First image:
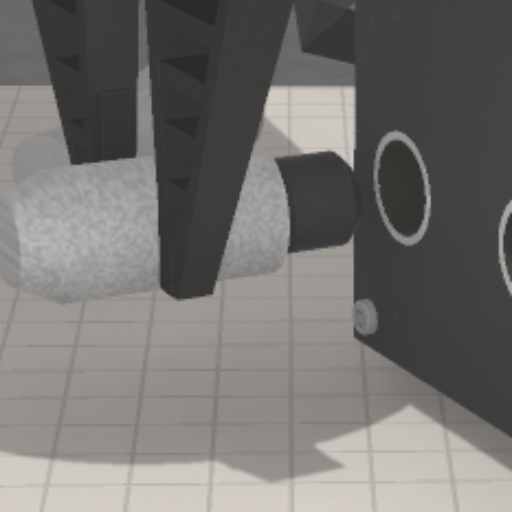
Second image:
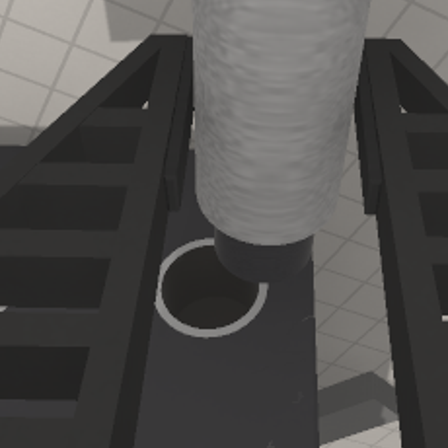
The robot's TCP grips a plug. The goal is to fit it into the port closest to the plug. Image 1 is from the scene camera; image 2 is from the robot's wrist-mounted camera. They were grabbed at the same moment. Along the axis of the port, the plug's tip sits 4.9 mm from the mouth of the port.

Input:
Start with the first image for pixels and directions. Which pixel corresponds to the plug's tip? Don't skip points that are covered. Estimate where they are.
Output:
[347, 196]
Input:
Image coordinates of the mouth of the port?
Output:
[401, 188]
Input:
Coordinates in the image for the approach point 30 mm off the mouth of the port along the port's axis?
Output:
[218, 215]
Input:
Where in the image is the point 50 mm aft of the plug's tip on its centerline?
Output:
[28, 240]
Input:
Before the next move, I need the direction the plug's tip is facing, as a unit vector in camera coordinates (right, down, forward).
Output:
[0.86, -0.15, 0.48]
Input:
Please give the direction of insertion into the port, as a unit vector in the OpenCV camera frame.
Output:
[0.84, -0.16, 0.52]
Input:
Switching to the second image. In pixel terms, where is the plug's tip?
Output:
[263, 250]
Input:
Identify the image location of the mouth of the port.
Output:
[210, 285]
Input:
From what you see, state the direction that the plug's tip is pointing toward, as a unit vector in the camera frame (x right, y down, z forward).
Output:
[-0.05, 0.78, 0.63]
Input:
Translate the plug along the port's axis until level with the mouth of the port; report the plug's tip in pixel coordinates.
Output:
[262, 270]
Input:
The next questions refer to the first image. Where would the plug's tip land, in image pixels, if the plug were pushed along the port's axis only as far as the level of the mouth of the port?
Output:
[376, 192]
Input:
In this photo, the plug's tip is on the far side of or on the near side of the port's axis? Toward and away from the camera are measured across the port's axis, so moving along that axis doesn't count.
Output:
far side
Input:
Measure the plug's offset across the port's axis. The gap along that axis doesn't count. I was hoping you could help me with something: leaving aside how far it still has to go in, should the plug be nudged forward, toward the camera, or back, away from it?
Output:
forward
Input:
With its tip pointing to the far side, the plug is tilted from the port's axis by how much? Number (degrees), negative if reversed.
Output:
-2
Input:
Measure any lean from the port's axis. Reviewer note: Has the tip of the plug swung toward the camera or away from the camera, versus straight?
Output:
The tip has swung 2° toward the camera.
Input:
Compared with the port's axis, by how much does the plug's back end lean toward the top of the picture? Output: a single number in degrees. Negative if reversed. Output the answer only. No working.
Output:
1
